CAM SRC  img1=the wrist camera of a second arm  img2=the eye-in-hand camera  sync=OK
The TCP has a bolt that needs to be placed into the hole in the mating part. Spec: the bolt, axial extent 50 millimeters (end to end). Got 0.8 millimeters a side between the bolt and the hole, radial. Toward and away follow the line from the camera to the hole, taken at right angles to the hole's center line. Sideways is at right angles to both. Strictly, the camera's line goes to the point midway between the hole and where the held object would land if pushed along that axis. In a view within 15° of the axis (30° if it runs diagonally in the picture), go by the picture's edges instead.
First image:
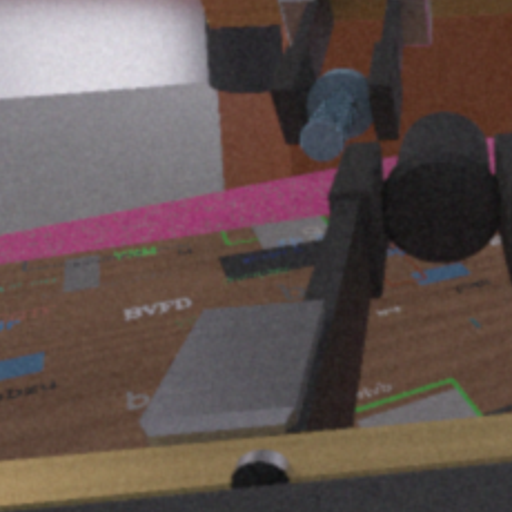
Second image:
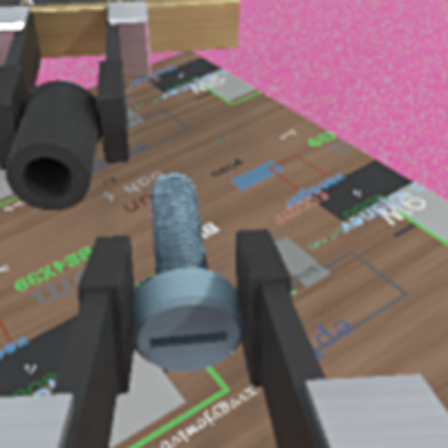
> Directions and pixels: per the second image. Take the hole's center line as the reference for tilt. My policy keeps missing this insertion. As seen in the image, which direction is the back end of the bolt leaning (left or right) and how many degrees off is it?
Right, 3 degrees

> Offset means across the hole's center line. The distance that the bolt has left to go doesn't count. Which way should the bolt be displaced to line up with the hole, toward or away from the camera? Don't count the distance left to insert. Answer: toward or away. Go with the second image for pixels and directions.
away

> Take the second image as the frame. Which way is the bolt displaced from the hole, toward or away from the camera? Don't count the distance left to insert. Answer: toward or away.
toward

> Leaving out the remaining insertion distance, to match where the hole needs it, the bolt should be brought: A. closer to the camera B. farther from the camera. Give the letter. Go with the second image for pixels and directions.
B

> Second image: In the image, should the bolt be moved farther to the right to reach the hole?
No

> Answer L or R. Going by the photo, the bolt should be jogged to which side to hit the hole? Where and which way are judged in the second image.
L

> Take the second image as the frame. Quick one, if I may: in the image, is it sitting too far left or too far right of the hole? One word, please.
right
